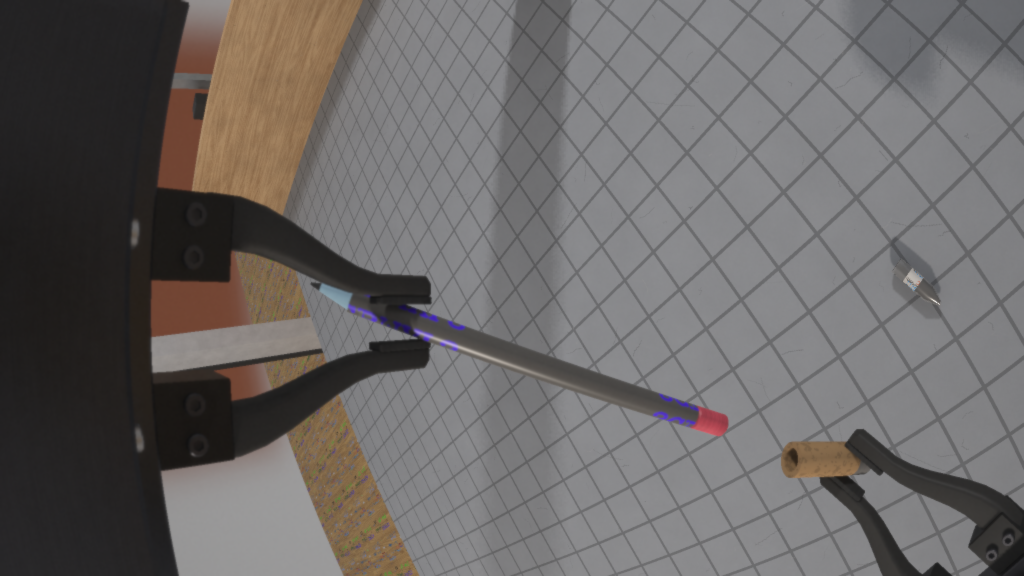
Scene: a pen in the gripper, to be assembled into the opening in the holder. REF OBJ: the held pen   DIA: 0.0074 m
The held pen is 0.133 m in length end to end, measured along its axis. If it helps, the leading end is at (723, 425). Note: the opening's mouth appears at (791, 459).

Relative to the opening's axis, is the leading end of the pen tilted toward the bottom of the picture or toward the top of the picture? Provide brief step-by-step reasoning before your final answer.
Leading end at (723, 425)
50 mm back along its center line: (590, 383)
If it were straight, that would be at (575, 416)
The difference has a component of 32.3 px toward the top of the picture
At about 3.37 px/mm, that's 32.3 / 3.37 = 9.6 mm
Its rear end leans asin(9.6 / 50) = 11° that way, so its leading end points toward the bottom of the picture
So: Down
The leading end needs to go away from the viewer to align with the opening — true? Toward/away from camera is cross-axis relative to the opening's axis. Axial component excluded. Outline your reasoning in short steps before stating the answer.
Leading end at (723, 425), opening at (791, 459)
Gap along the axis ≈ 24.2 mm
Pushed straight in, it lands at (782, 427)
Its miss has a component of 10.0 px away from the viewer
Scale that way ≈ 1.65 px/mm
Offset = 10.0 / 1.65 = 6.1 mm
So: No
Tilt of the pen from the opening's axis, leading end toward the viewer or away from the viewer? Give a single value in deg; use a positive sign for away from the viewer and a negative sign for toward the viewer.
+9
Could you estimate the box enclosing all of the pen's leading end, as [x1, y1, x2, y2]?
[718, 417, 728, 433]
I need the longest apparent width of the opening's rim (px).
24
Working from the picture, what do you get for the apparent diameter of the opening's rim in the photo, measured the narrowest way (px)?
14
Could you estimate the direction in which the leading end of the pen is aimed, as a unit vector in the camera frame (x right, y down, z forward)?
[0.92, 0.35, 0.17]
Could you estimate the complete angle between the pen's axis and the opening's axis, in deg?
14
